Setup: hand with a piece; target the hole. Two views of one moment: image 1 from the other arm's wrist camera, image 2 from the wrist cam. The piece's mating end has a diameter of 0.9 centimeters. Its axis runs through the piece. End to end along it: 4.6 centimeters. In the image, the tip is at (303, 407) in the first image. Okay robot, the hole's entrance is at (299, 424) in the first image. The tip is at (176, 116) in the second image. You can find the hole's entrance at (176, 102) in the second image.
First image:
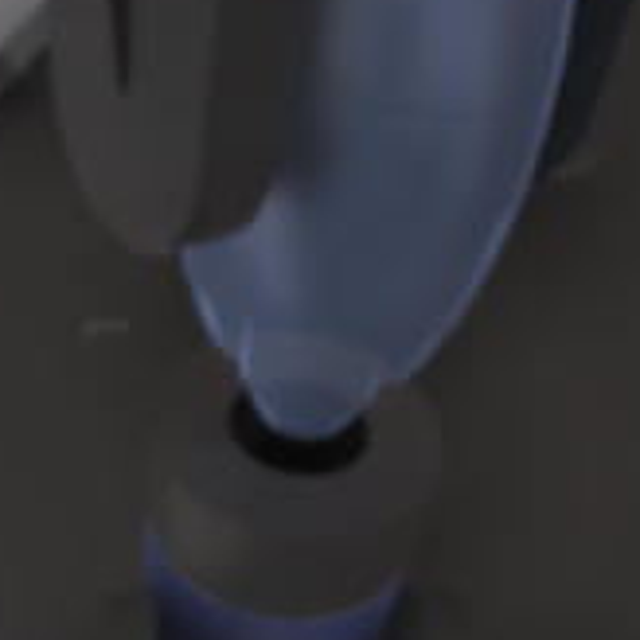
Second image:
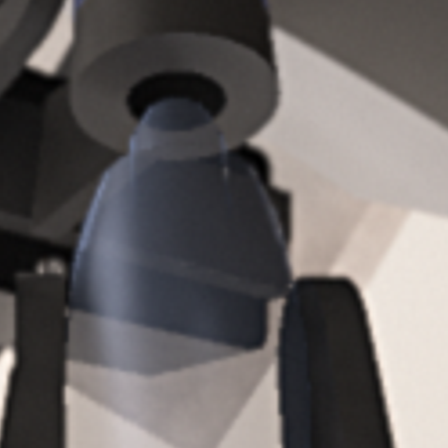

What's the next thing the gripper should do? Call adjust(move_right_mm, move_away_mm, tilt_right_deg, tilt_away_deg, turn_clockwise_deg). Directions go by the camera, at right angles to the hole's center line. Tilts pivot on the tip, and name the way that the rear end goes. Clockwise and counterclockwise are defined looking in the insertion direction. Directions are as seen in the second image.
adjust(0.0, -0.1, 0, 0, 0)
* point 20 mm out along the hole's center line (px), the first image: (341, 170)
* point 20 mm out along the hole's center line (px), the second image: (183, 290)
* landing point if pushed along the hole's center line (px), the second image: (175, 103)
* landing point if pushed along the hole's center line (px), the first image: (300, 425)

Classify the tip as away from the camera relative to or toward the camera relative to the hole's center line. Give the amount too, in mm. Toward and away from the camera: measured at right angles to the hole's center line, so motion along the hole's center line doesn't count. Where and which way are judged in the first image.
0 mm

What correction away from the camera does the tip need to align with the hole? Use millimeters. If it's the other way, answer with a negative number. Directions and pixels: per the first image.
0
